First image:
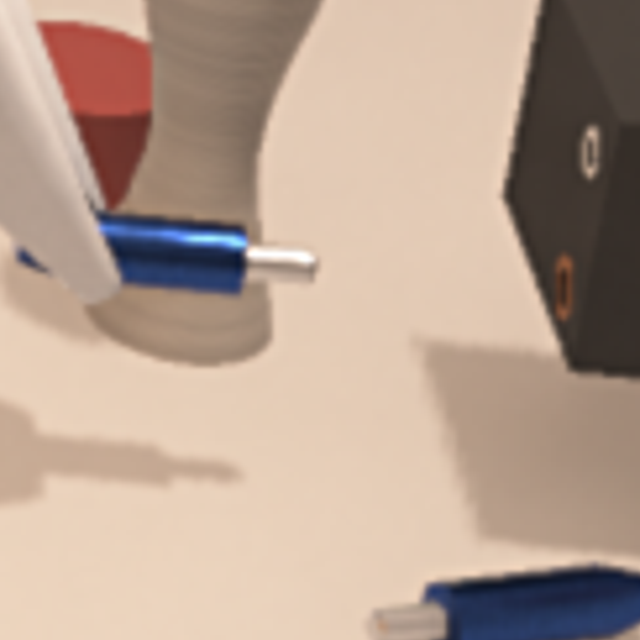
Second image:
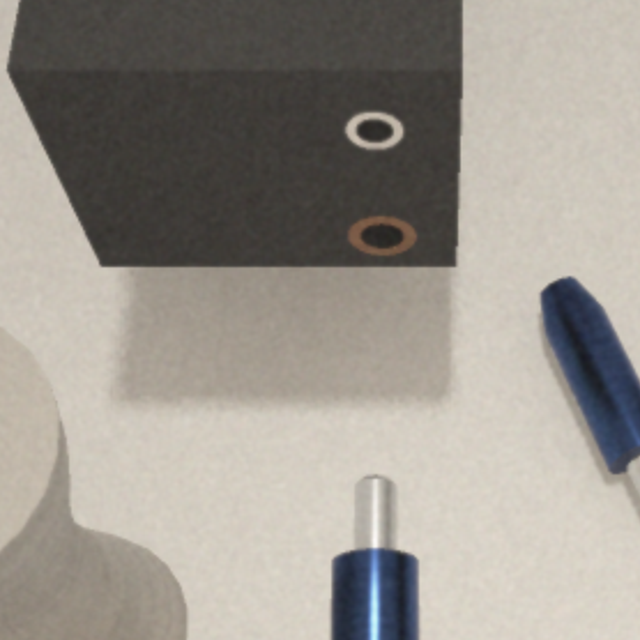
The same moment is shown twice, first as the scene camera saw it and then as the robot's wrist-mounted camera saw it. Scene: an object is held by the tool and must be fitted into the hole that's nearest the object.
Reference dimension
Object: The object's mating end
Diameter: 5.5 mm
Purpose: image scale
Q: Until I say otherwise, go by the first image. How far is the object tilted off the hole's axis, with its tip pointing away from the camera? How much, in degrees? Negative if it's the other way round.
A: +1
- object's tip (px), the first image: [314, 267]
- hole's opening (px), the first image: [563, 287]
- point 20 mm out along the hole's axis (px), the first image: [427, 273]
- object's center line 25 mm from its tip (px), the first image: [145, 251]
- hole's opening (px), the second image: [382, 236]
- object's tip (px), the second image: [375, 480]
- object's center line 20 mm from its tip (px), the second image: [375, 632]
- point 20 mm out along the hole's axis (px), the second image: [379, 362]
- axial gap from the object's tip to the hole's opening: 36.5 mm
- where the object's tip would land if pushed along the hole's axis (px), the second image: [381, 240]
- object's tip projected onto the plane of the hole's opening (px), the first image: [562, 292]
